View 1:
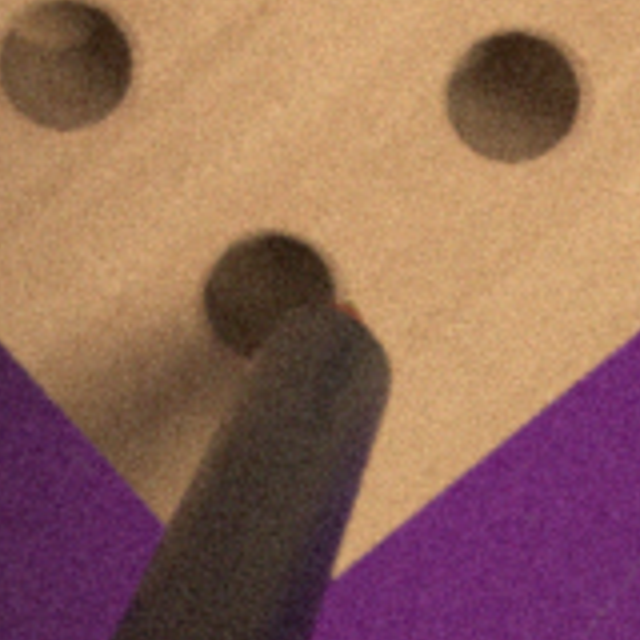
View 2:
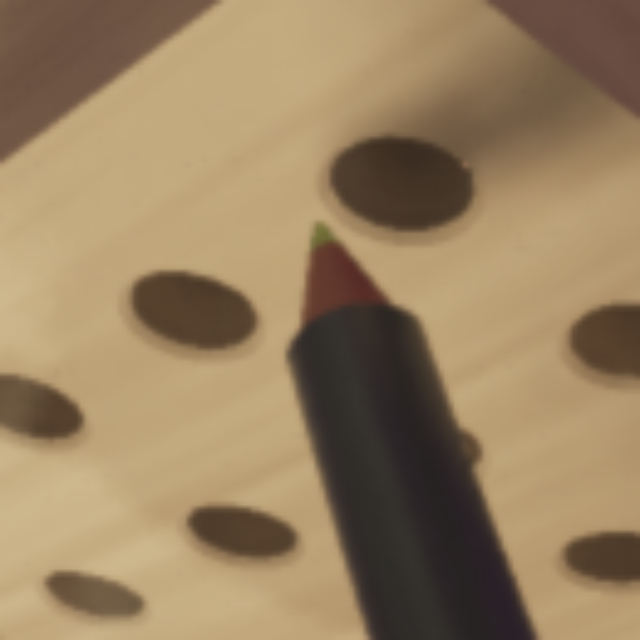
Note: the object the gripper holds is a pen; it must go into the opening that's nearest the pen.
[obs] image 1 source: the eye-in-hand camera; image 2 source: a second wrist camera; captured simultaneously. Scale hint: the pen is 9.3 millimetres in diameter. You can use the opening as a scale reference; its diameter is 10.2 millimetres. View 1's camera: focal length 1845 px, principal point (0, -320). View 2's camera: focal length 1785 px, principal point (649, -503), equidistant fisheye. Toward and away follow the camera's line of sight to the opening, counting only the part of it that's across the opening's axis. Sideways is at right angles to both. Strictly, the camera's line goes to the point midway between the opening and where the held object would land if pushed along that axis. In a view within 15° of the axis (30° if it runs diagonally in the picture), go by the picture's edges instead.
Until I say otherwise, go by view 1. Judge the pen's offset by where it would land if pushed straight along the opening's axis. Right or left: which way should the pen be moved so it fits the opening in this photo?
left
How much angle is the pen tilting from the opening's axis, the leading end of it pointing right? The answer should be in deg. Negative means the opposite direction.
18.5
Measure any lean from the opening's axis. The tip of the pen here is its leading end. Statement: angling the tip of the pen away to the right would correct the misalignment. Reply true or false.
false
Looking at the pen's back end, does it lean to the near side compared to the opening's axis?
Yes
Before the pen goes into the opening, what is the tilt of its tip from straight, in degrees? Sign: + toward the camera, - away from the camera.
-7.9°
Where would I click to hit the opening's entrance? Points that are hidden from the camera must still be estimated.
(271, 302)
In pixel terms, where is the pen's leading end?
(351, 306)
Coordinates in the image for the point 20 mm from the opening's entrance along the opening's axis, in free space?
(316, 433)
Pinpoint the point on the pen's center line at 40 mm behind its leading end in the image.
(229, 599)
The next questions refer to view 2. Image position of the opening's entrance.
(400, 193)
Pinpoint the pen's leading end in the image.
(319, 226)
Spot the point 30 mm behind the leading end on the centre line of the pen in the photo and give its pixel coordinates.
(433, 582)
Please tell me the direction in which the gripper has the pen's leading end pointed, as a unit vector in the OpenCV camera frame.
[-0.34, -0.41, 0.85]
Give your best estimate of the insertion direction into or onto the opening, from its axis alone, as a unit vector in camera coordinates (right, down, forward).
[0.00, -0.44, 0.90]
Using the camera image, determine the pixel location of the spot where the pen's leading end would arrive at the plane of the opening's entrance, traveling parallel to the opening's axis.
(324, 198)
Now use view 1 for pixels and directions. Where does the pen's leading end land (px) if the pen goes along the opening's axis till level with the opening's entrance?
(344, 292)
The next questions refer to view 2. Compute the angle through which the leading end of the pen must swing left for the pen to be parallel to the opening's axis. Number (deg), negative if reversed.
-19.6
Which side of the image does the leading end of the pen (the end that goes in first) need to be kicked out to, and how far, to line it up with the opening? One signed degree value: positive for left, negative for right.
-19.6°
